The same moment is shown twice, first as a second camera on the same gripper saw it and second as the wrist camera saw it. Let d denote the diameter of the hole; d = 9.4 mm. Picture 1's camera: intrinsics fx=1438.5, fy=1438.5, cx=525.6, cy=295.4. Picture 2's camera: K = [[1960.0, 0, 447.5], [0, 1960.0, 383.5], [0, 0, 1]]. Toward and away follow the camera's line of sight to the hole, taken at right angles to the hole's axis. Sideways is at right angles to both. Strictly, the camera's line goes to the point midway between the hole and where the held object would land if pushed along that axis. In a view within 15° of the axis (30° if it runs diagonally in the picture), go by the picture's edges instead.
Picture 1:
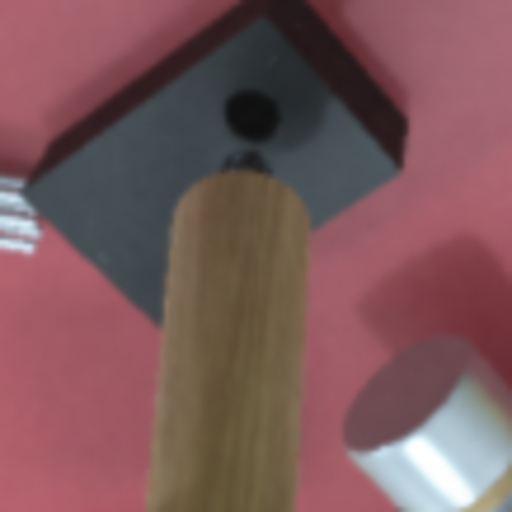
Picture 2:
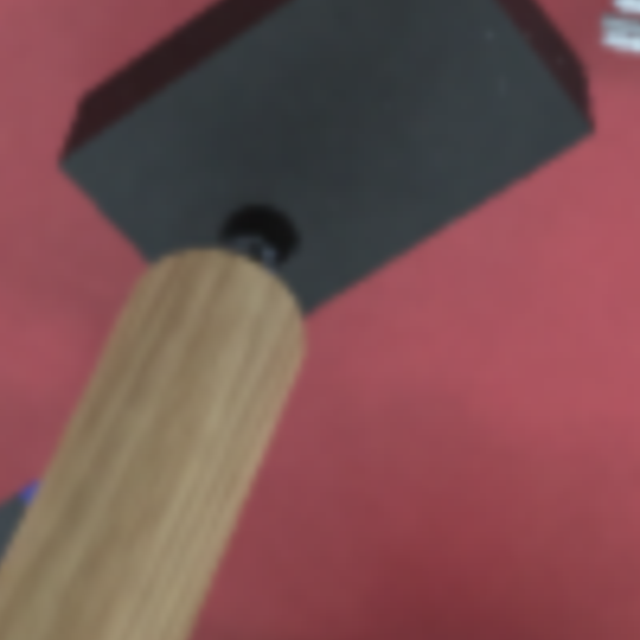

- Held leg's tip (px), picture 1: (246, 169)
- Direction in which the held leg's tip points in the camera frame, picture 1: [-0.12, -0.60, 0.79]
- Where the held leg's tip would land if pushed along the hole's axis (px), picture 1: (258, 135)
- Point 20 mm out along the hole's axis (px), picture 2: (246, 322)
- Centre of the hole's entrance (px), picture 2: (259, 239)
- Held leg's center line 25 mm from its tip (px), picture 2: (199, 365)
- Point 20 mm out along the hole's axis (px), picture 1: (232, 174)
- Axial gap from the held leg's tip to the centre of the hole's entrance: 12.1 mm
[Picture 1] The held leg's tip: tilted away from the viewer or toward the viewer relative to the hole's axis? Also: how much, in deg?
1 deg toward
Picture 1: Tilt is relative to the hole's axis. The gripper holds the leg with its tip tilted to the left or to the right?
The tip is tilted to the left.
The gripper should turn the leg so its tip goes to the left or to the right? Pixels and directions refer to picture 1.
So the tip goes to the right.
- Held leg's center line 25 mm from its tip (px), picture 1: (240, 258)
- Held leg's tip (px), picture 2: (244, 264)
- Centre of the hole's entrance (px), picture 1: (252, 117)
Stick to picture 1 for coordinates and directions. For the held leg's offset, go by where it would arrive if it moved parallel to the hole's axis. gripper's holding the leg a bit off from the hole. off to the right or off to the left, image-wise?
to the right
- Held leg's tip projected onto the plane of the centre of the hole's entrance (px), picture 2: (252, 216)
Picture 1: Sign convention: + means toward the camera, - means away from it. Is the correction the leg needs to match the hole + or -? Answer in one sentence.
The correction is +.
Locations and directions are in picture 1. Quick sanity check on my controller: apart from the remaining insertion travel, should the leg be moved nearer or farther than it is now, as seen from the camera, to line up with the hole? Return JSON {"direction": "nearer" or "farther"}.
{"direction": "nearer"}
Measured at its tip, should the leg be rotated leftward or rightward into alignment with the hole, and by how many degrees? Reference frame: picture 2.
Leftward, 7°
